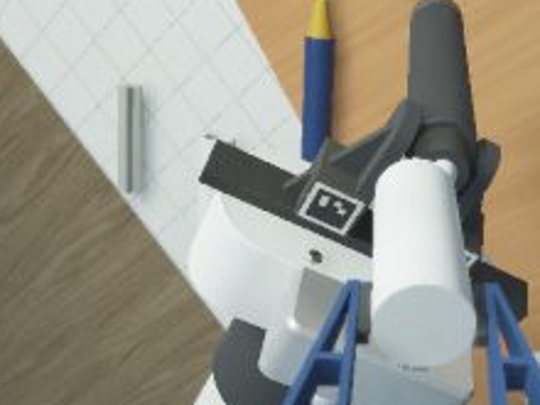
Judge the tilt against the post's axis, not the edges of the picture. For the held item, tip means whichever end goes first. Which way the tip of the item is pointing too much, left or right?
It points too much to the left.
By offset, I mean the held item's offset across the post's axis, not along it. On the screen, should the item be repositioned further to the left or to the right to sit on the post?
It should be repositioned further to the right.
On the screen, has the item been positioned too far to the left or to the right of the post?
It has been positioned too far to the left.
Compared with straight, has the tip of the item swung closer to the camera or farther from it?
farther
